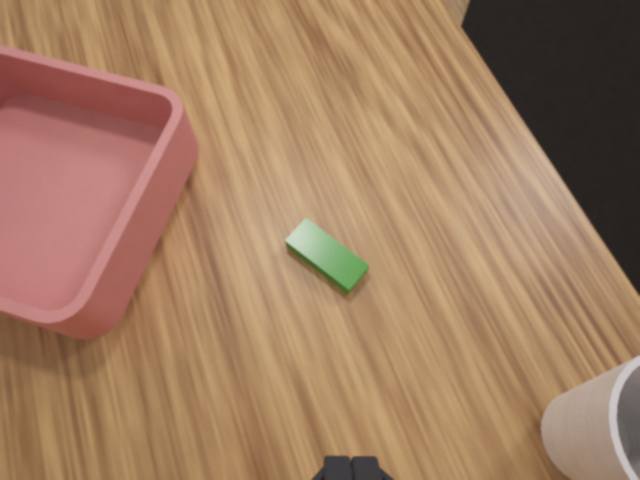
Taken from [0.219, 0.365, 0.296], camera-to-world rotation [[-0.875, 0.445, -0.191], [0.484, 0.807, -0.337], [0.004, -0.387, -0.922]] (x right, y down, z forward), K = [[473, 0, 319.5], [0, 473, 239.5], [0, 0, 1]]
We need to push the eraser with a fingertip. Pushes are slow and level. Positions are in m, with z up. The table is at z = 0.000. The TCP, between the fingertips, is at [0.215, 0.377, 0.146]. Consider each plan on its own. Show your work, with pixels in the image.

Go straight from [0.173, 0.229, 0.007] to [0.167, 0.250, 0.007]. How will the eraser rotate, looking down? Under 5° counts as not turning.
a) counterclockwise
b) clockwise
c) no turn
Center of mass: [326, 255]
Path: [280, 213] to [303, 234]
The line of the push goes through the center of mass.
That leaves almost no lever to turn it.
Answer: c

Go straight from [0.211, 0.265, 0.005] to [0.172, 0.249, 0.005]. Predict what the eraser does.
Center of mass: [326, 255]
Path: [254, 283] to [296, 236]
Looking along the push, its line passes 0.024 m left of the center of mass.
Pushing on the left turns it clockwise.
Answer: It slides, and turns clockwise by about 25° (seen from above).

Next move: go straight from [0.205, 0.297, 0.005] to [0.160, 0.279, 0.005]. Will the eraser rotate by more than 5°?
Center of mass: [326, 255]
Path: [285, 323] to [333, 266]
Looking along the push, its line passes 0.008 m right of the center of mass.
Pushing on the right turns it counterclockwise.
Answer: Yes

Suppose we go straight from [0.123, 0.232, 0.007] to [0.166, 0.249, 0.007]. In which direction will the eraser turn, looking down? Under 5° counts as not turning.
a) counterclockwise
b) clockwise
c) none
Center of mass: [326, 255]
Path: [347, 184] to [304, 231]
Looking along the push, its line passes 0.022 m right of the center of mass.
Pushing on the right turns it counterclockwise.
Answer: a

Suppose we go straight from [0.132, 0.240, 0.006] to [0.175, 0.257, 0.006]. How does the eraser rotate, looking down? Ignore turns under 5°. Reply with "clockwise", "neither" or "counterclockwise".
Center of mass: [326, 255]
Path: [340, 199] to [296, 247]
Looking along the push, its line passes 0.019 m right of the center of mass.
Pushing on the right turns it counterclockwise.
Answer: counterclockwise
